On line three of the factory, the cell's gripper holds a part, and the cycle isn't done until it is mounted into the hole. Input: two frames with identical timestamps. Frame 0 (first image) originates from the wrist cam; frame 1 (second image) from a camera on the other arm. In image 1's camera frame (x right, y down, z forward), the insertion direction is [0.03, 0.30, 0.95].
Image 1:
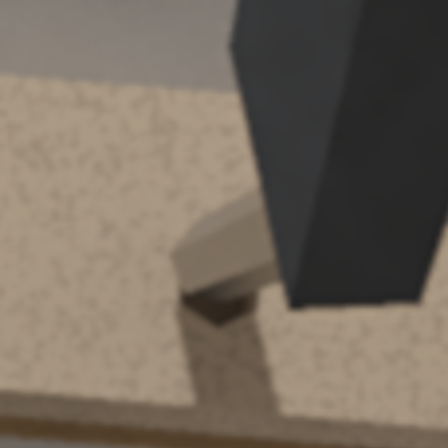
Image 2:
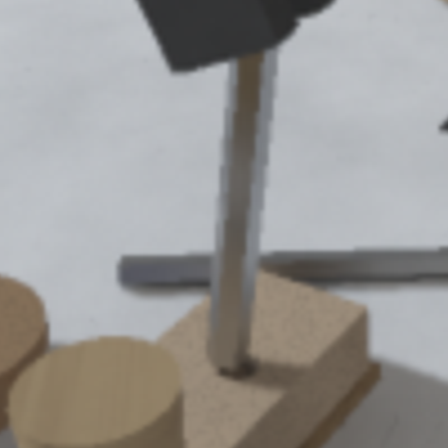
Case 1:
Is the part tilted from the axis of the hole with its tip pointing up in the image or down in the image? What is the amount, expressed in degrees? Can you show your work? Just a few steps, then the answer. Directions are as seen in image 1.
Tip at (209, 261)
20 mm back along its center line: (262, 238)
If it were straight, that would be at (244, 204)
The difference has a component of 33.1 px down in the image
At about 12.49 px/mm, that's 33.1 / 12.49 = 2.7 mm
Its back end leans asin(2.7 / 20) = 8° that way, so its tip points up in the image
So: 8° up
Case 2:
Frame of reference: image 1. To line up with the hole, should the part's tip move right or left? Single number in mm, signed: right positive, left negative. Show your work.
Tip at (209, 261), hole at (219, 283)
Gap along the axis ≈ 2.3 mm
Pushed straight in, it lands at (205, 267)
Its miss has a component of 13.4 px left
Scale that way ≈ 11.42 px/mm
Offset = 13.4 / 11.42 = 1.2 mm
So: 1.2
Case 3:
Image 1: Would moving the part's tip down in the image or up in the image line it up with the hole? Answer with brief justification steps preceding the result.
Tip at (209, 261), hole at (219, 283)
Gap along the axis ≈ 2.3 mm
Pushed straight in, it lands at (205, 267)
Its miss has a component of 16.0 px up in the image
Scale that way ≈ 11.06 px/mm
Offset = 16.0 / 11.06 = 1.4 mm
So: Down
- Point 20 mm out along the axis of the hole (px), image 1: (255, 229)
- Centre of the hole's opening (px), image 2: (238, 366)
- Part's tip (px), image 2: (227, 358)
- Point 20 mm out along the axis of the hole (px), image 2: (229, 273)
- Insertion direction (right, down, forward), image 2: [-0.03, 0.88, 0.48]
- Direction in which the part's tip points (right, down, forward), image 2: [-0.18, 0.87, 0.46]
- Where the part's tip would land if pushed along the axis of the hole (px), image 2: (228, 368)
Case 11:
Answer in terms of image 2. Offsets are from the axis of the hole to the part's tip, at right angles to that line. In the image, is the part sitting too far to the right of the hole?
No
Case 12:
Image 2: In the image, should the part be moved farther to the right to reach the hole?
Yes
